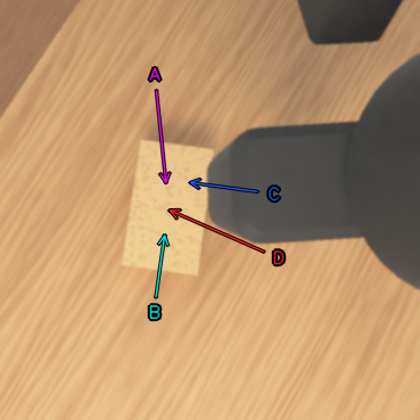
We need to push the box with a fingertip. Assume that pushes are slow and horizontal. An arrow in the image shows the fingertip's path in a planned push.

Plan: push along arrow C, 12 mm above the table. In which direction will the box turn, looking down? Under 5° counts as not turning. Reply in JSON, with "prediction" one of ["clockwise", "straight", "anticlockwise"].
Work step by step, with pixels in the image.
The push goes from [257, 191] to [190, 182].
In the image, it goes mostly left.
The center of mass is at [168, 208].
The push's line passes above the center of mass.
Pushing left, above the center of mass, turns it counterclockwise.
Answer: {"prediction": "anticlockwise"}
